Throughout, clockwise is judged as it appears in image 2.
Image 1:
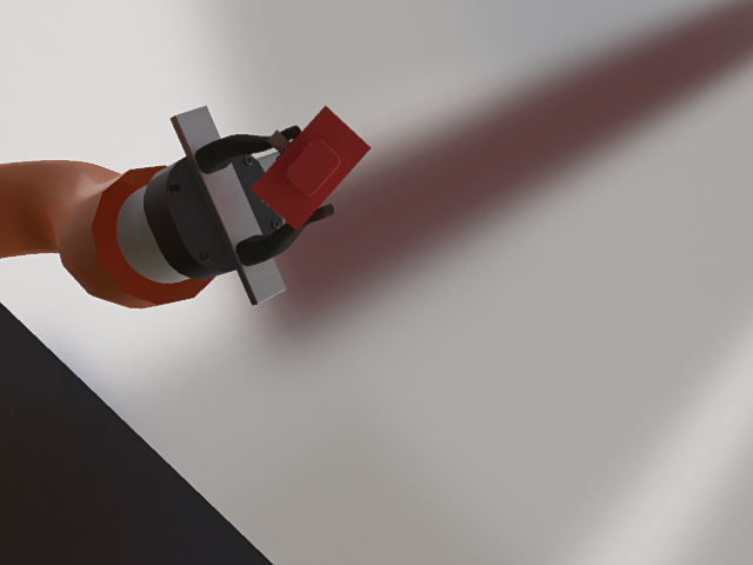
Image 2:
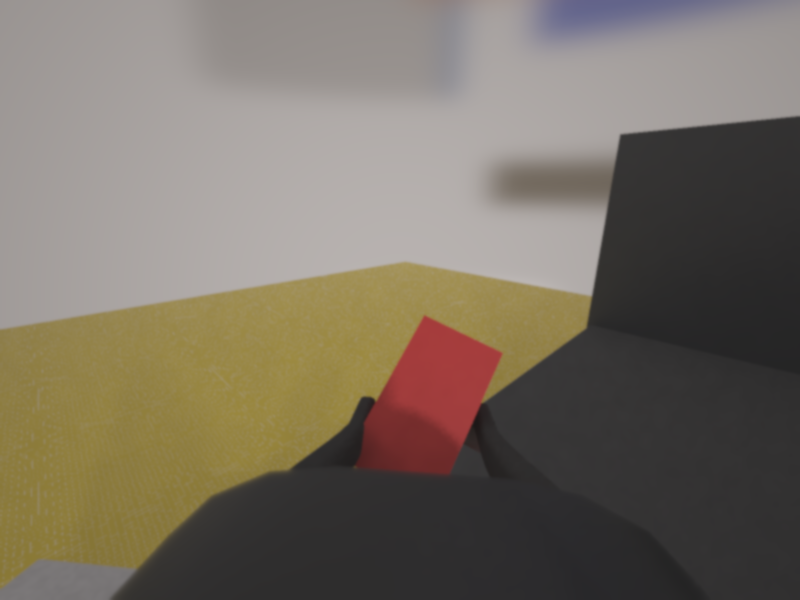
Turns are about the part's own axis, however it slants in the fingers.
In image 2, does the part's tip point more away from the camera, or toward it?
away
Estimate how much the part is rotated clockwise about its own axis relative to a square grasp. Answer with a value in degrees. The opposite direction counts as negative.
25
